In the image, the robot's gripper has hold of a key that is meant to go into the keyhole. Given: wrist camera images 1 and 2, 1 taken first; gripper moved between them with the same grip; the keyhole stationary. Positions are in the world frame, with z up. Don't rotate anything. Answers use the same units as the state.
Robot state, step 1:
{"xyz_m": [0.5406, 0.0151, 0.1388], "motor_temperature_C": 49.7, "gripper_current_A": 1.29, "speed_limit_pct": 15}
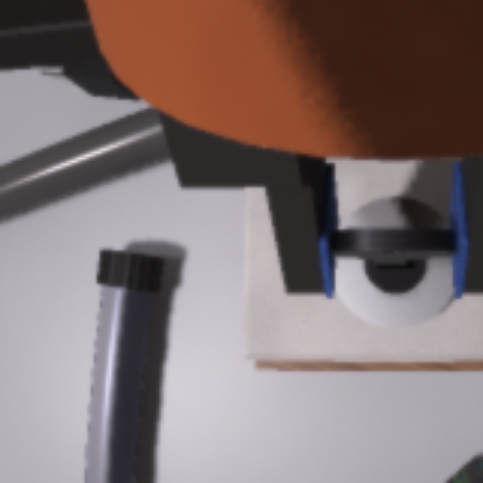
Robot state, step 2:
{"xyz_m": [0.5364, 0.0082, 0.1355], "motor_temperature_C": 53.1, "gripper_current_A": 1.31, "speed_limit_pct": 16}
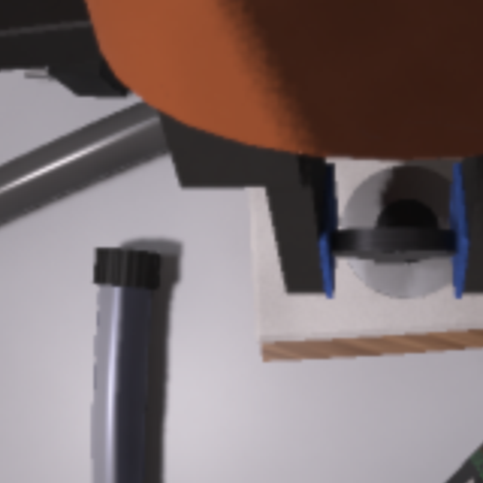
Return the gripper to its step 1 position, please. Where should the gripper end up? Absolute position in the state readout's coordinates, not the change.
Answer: [0.5406, 0.0151, 0.1388]
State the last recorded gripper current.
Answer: 1.31 A
